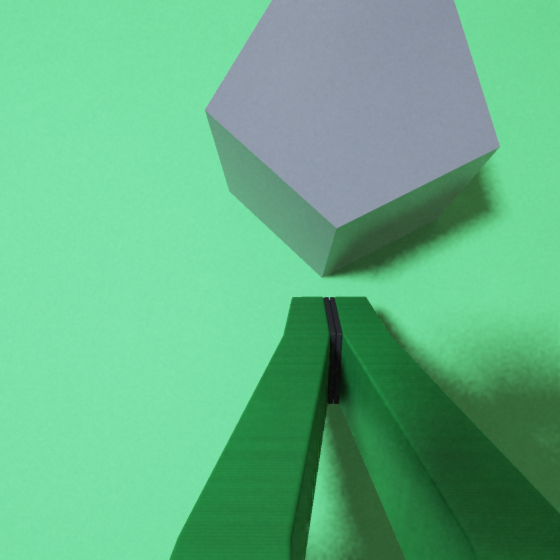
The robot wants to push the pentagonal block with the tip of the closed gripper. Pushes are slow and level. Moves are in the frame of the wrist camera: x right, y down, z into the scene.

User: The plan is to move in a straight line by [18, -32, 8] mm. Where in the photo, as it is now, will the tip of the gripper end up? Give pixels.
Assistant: [391, 206]

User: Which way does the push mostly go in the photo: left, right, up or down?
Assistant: up

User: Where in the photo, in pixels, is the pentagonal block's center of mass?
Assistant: [343, 138]

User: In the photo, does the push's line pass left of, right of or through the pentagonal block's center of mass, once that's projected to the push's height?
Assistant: Right of it

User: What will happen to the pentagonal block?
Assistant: It slides, and turns counterclockwise by about 20° (seen from above).

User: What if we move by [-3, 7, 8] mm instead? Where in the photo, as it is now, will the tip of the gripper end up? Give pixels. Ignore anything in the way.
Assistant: [313, 352]

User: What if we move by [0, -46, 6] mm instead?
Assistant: [325, 153]

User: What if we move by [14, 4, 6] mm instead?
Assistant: [378, 340]

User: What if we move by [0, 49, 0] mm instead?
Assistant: [328, 521]
